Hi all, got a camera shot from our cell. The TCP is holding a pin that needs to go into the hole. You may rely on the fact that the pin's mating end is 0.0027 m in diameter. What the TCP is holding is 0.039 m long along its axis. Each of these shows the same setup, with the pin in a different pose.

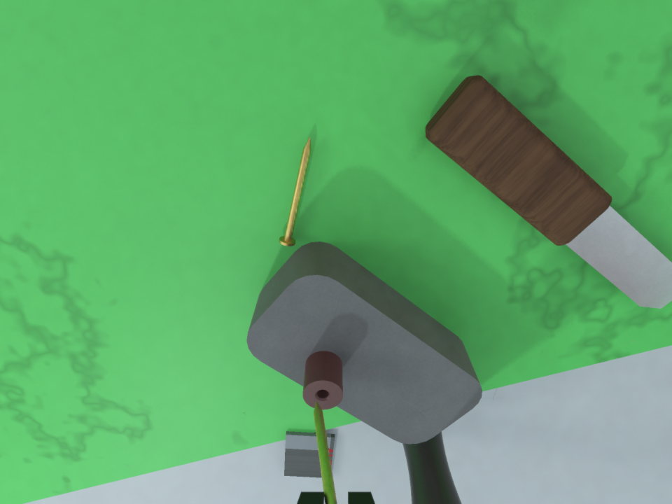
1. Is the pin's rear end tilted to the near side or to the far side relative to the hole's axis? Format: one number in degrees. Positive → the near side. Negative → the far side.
+3

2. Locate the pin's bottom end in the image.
x=316, y=401

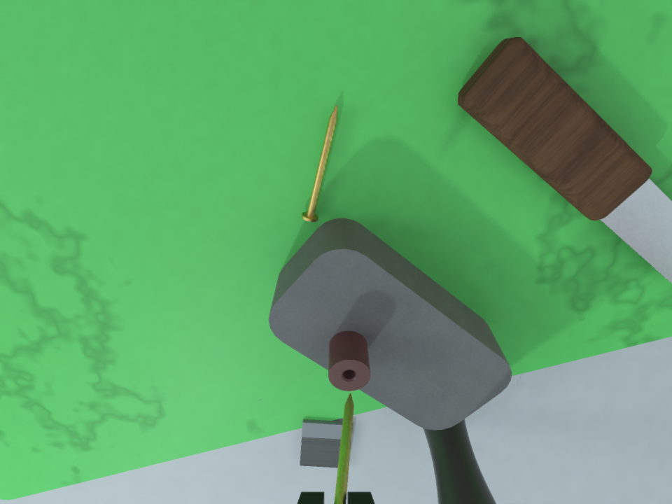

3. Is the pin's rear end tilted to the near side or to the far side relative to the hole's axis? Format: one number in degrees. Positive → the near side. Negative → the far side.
-4

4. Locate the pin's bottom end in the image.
x=350, y=393

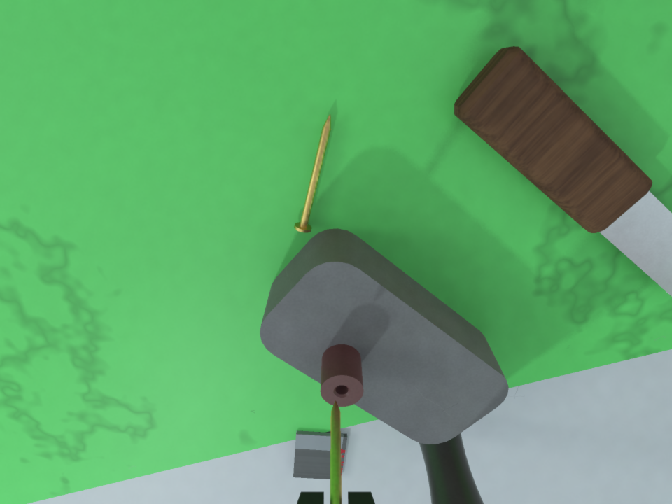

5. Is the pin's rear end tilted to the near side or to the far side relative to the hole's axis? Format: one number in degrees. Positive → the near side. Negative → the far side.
+2

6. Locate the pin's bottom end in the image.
x=335, y=401

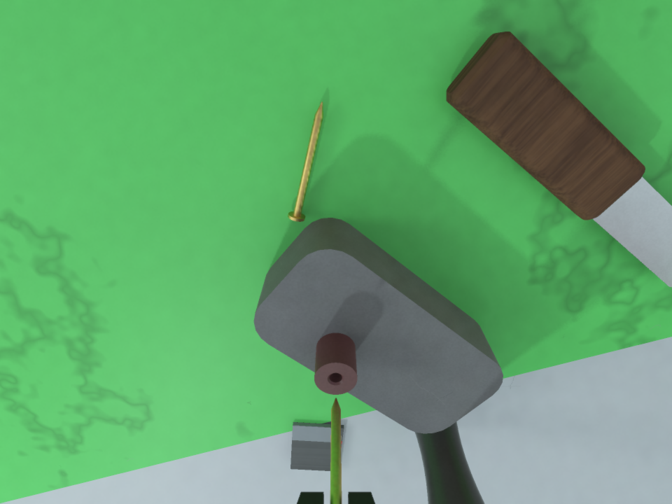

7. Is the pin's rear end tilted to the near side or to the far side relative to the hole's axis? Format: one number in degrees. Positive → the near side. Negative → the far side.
0

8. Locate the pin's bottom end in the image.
x=335, y=398

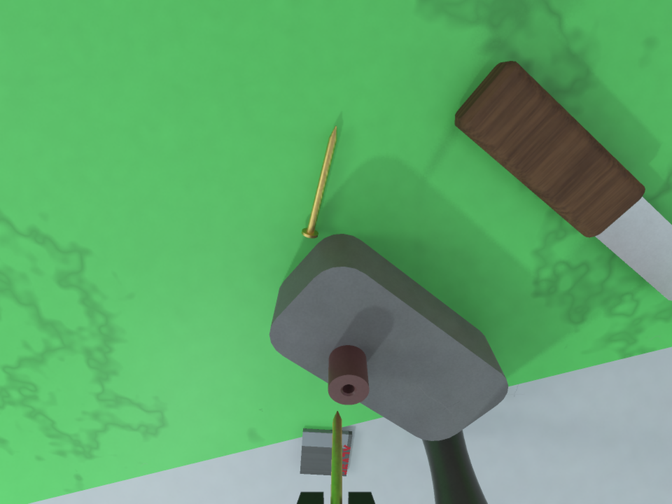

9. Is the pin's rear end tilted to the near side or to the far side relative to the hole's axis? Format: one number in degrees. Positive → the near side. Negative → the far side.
+10

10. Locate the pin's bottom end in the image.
x=337, y=411
